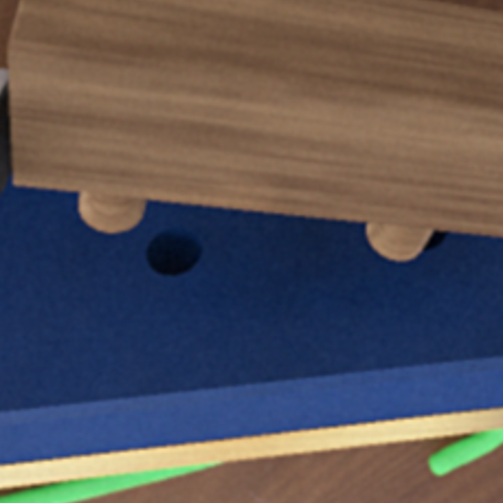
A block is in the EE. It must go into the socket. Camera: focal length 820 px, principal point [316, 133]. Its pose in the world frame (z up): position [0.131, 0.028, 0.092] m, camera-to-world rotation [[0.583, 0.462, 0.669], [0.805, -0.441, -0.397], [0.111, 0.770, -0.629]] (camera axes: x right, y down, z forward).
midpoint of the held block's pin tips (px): [258, 223]
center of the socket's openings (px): [298, 238]
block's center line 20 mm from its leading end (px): [292, 124]
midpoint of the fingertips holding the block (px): [299, 78]
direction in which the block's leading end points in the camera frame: [-0.24, 0.64, 0.73]
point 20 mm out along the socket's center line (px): [294, 158]
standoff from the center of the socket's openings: 15.7 mm
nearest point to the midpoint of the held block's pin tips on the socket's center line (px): [295, 177]
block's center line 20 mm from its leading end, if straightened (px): [246, 125]
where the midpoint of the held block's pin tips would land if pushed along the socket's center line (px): [264, 282]
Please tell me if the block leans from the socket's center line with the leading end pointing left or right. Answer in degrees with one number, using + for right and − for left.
-15
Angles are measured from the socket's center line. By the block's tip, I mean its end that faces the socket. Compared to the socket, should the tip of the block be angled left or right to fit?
Right.
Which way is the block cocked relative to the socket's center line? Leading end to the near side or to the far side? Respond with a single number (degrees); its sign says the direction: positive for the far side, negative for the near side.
-1
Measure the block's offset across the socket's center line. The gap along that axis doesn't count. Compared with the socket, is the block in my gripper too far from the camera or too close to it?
It's too close to the camera.
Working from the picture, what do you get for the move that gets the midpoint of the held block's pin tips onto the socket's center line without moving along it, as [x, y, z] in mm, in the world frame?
[3.2, 4.5, -6.9]
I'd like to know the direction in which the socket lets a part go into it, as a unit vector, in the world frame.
[0.82, -0.58, 0.00]
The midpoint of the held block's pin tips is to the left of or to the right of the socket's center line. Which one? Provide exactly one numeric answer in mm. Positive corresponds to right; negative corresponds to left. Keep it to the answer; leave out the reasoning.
-5.4
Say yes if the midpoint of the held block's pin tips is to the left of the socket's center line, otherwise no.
yes
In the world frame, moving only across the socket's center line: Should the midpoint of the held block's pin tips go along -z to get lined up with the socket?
yes
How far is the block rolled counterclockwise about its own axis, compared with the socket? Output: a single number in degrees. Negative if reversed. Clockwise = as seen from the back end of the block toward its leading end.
-4
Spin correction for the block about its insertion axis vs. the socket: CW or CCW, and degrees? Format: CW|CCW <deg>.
CCW 4
